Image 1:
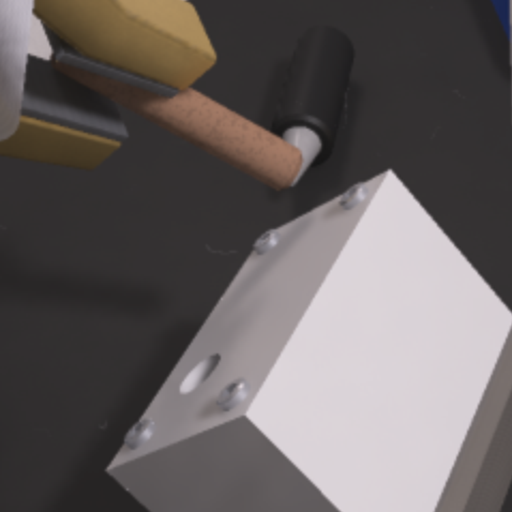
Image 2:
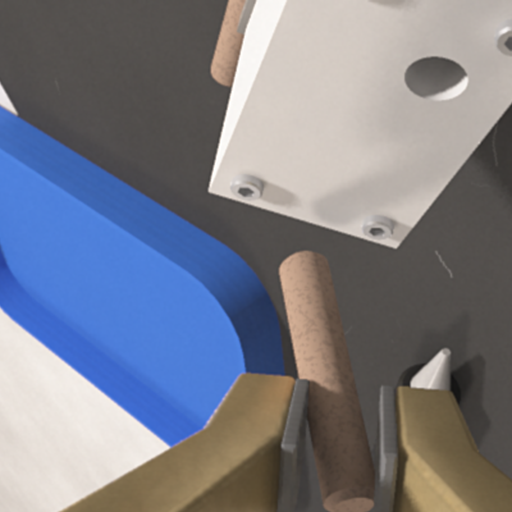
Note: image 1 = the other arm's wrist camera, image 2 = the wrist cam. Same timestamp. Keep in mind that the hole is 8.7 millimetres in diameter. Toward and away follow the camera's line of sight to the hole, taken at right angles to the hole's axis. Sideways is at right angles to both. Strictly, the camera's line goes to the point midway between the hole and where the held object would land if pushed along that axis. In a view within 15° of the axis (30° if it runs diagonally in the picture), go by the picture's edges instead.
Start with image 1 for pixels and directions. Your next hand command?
Tilt the held dowel's tail end 19° right, pivoting on its tip. Move the held dowel 34.7 mm left and 26.7 mm to the near side. Then slide it straight in.
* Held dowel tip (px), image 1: [294, 173]
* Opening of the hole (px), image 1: [200, 373]
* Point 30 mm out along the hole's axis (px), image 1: [66, 239]
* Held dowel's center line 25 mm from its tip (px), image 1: [169, 104]
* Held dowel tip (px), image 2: [302, 262]
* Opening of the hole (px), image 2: [435, 79]
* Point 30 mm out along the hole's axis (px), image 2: [413, 266]
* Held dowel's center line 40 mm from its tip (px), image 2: [345, 470]
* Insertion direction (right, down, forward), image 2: [0.15, -0.88, 0.44]
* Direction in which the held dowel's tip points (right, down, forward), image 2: [-0.16, -0.81, 0.56]
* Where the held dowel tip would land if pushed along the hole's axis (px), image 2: [309, 226]
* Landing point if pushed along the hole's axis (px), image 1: [321, 203]
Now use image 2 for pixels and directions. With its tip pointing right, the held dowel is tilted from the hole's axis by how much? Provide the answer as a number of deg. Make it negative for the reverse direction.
-17
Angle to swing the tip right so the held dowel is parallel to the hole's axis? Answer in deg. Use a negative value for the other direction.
+17
